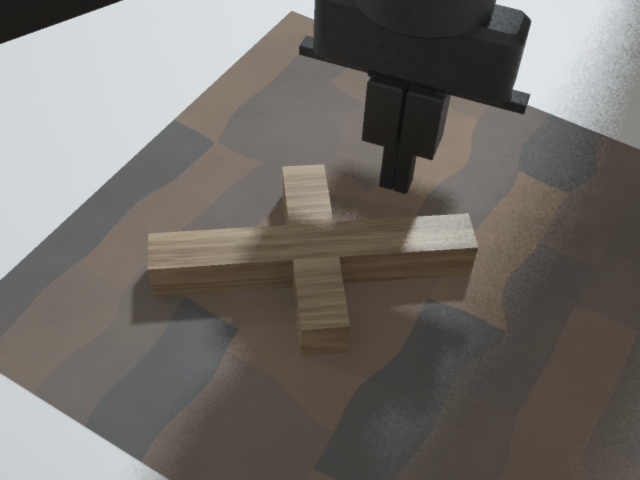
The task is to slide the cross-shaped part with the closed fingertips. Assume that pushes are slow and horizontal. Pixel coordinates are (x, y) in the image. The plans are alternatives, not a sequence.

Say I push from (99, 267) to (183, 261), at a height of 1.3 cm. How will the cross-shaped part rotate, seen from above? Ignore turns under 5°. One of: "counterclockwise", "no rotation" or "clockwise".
no rotation

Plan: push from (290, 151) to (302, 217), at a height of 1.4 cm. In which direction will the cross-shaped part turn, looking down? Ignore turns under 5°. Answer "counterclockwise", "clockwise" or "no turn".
no turn

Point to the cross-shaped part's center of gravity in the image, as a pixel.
(313, 254)

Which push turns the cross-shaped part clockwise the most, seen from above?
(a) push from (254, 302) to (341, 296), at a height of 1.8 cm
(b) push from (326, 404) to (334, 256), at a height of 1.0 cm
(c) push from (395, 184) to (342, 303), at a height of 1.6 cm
(c)

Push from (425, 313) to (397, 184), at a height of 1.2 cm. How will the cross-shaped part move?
It slides, and turns counterclockwise by about 40° (seen from above).

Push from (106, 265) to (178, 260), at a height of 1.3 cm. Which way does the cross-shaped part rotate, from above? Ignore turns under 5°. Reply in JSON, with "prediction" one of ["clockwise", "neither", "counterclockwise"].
{"prediction": "neither"}

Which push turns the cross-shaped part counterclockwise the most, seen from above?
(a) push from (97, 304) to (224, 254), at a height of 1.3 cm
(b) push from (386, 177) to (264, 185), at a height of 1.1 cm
(b)

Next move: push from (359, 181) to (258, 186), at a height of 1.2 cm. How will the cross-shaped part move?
It slides, and turns counterclockwise by about 30° (seen from above).

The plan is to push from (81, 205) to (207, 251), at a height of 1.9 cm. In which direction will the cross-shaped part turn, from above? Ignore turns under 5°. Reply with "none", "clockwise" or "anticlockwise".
anticlockwise
